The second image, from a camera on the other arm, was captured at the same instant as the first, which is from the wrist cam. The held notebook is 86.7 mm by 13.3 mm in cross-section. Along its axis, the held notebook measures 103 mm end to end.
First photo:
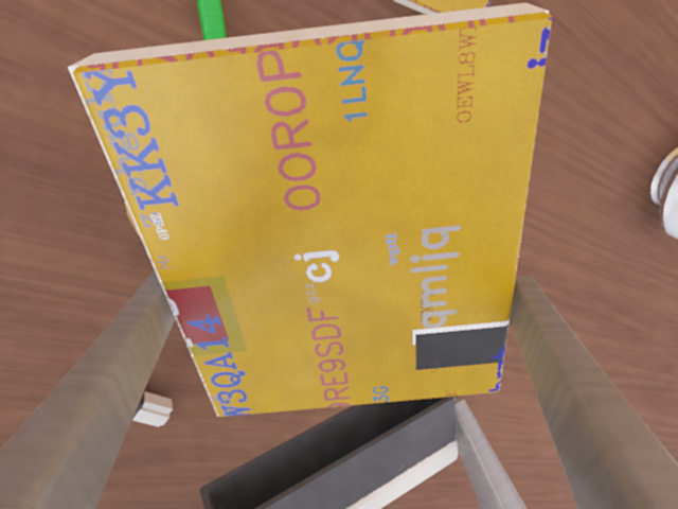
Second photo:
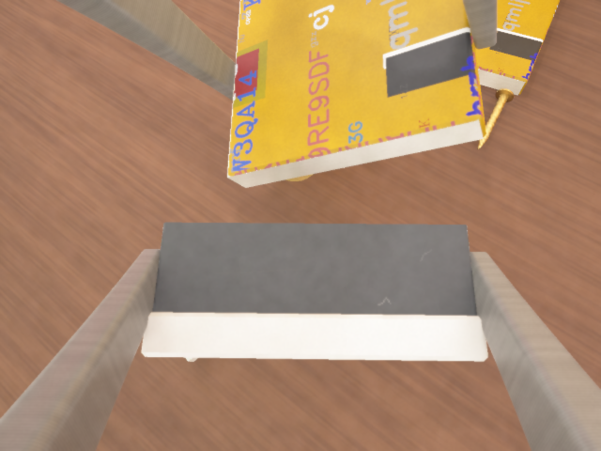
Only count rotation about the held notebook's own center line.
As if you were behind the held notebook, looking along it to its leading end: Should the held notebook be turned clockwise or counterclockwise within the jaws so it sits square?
Clockwise

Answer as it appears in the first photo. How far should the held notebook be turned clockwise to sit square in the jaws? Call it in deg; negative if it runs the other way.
2.3

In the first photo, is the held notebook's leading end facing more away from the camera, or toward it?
Away
